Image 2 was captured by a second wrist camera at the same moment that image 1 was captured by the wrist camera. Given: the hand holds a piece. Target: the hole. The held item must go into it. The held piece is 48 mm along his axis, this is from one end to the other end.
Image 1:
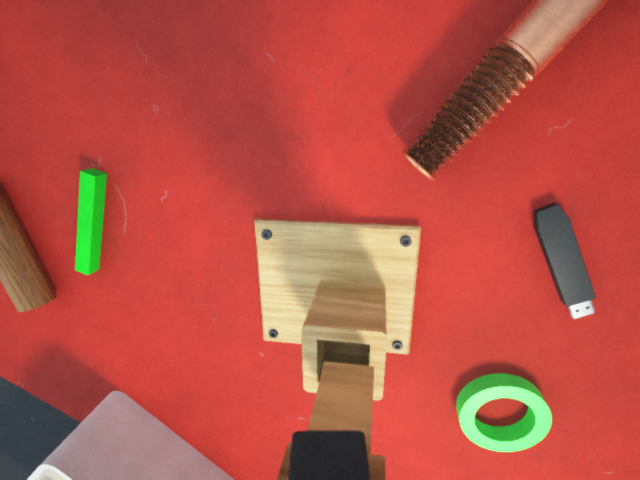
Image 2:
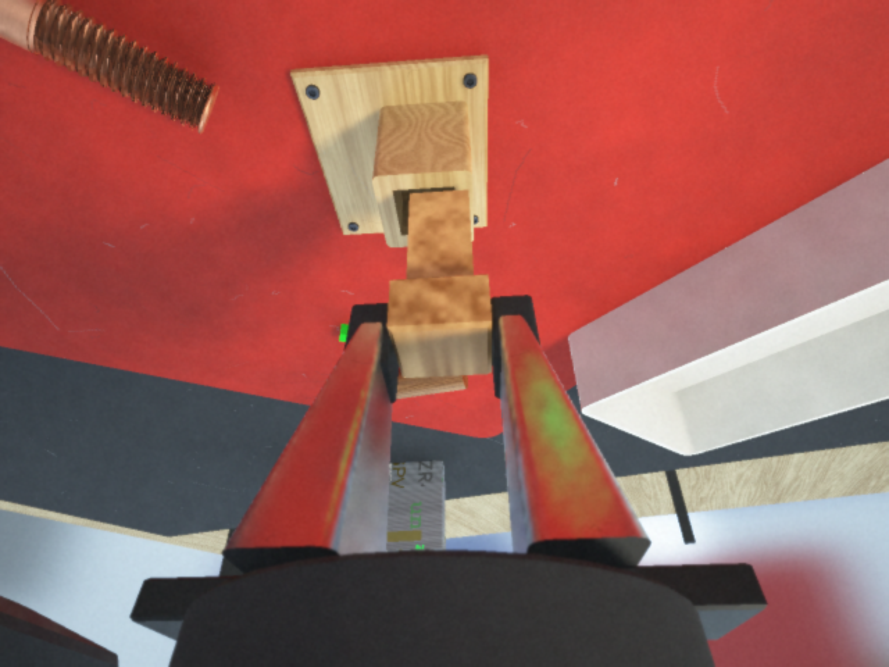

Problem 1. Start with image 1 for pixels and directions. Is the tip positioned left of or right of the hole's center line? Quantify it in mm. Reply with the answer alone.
Right, 3 mm

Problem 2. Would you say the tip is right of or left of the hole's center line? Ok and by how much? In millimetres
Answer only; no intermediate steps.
Right, 3 mm

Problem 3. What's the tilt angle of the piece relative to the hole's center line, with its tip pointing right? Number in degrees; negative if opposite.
0.2

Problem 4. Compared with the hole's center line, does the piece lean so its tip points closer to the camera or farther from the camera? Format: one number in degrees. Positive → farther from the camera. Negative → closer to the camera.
0.0

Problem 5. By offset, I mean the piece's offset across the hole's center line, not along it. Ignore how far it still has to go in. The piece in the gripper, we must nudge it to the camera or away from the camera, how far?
To the camera, 4 mm.

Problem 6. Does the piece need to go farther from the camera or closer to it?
Closer to the camera, by 4 mm.

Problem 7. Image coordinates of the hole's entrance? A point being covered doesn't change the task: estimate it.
[342, 363]

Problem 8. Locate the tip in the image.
[348, 383]

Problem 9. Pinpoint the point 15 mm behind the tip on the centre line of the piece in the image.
[343, 420]

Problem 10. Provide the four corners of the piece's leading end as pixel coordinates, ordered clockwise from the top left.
[324, 361], [374, 366], [372, 405], [324, 400]

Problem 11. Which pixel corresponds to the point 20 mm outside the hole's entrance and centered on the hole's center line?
[335, 410]

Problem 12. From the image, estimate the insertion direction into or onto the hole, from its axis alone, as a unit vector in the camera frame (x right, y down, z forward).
[0.17, -0.34, 0.93]

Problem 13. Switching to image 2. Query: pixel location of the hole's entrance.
[426, 212]

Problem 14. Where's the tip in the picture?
[441, 214]

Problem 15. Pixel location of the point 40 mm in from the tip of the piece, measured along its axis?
[442, 326]

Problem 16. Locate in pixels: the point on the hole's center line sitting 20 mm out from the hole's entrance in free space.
[425, 261]

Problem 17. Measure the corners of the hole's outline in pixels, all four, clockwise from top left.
[392, 190], [454, 186], [457, 232], [401, 235]

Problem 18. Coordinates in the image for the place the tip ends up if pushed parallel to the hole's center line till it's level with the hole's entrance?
[441, 205]

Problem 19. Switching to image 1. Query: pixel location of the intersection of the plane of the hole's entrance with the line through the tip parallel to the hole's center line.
[349, 375]

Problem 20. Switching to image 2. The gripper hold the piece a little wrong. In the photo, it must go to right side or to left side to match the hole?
Left side

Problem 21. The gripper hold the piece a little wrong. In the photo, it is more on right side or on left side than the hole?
Right side
